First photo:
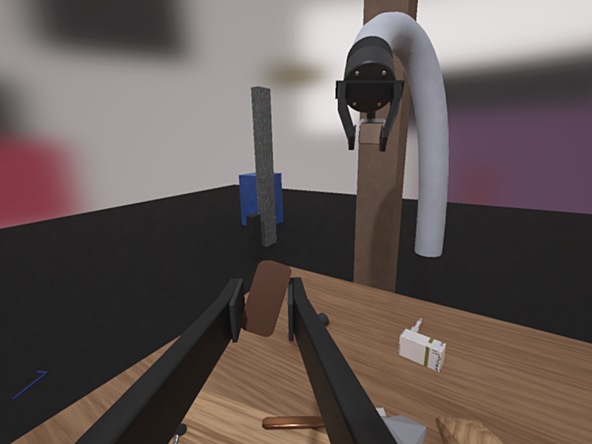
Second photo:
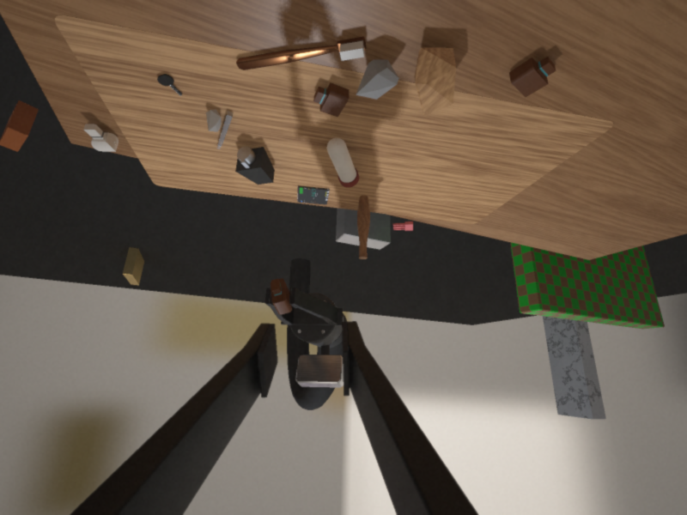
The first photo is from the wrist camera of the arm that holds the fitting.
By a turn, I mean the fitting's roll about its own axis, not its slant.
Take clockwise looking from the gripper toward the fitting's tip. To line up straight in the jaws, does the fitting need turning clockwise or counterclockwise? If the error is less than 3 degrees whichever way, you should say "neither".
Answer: counterclockwise
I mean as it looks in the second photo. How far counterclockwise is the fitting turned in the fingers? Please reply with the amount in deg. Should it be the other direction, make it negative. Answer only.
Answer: 18.6
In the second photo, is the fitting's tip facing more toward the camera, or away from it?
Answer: toward
